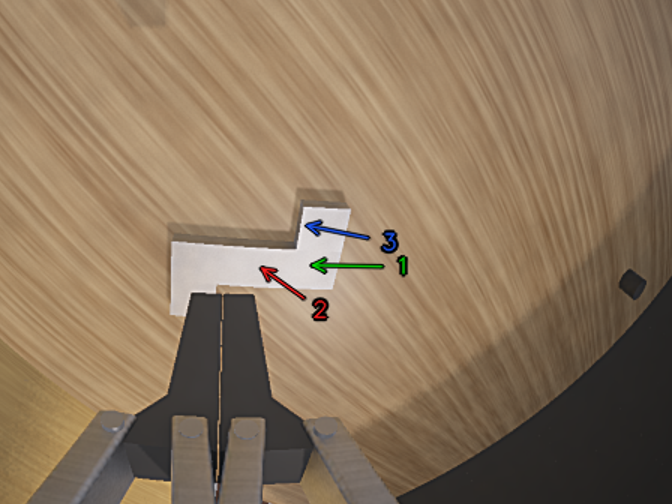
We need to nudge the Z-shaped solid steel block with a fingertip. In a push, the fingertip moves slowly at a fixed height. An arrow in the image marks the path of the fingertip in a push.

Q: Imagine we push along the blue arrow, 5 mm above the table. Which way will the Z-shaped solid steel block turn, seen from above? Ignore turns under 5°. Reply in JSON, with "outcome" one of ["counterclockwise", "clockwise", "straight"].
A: {"outcome": "counterclockwise"}
